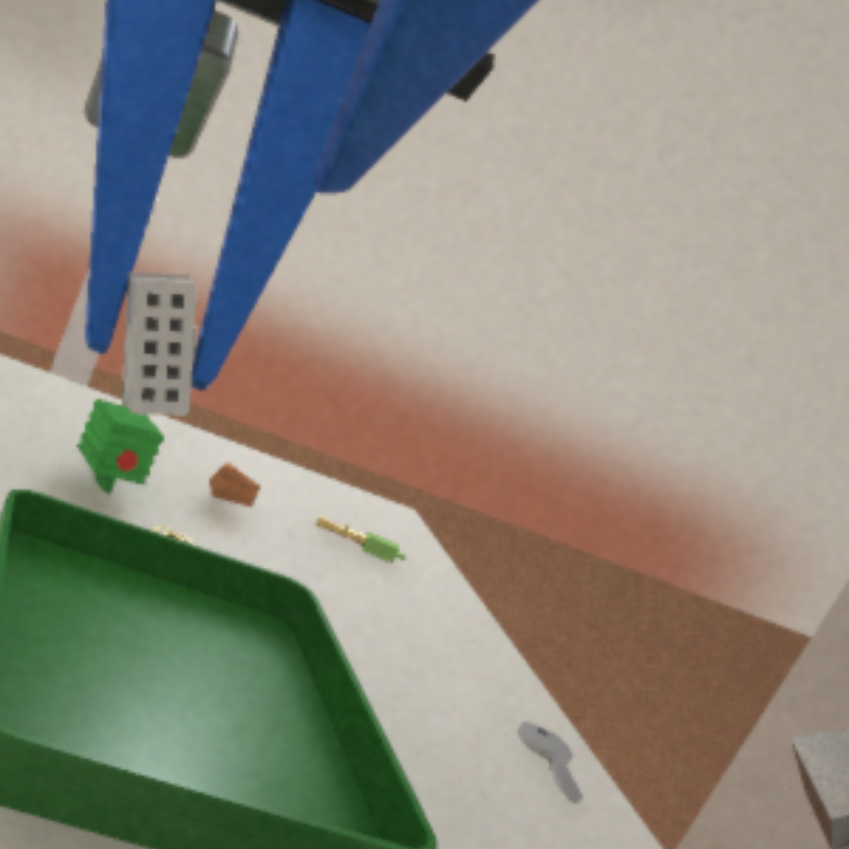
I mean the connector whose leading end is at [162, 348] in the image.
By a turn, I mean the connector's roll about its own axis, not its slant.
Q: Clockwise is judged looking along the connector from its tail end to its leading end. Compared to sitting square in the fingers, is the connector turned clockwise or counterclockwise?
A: Clockwise

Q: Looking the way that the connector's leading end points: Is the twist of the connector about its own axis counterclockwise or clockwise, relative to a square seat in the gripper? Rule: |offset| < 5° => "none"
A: Clockwise

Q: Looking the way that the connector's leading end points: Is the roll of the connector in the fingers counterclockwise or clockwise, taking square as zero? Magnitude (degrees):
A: 18° clockwise

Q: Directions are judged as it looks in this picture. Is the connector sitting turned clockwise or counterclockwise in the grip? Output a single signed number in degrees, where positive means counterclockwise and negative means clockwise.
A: 18
